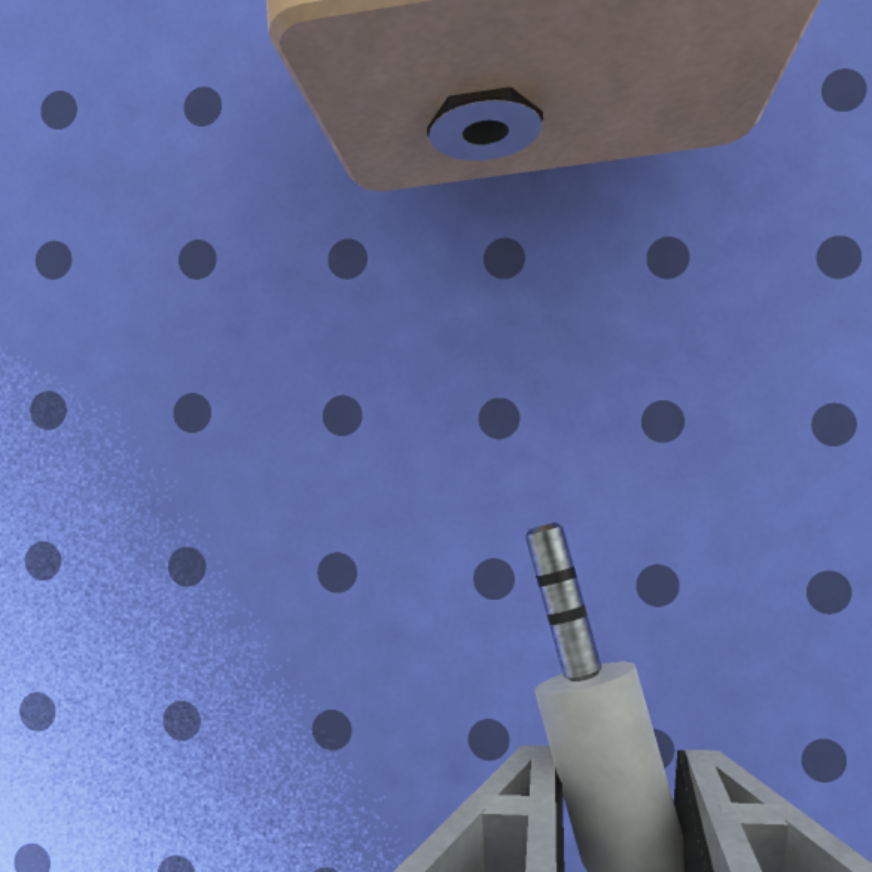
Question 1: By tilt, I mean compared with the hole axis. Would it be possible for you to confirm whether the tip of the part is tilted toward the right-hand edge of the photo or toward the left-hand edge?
It is tilted toward the left-hand edge.
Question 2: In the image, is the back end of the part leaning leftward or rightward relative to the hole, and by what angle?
Rightward, 10°
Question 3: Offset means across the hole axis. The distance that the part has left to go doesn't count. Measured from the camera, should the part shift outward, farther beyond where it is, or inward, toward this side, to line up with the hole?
Inward
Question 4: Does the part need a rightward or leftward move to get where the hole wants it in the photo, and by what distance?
Leftward, 1.9 mm
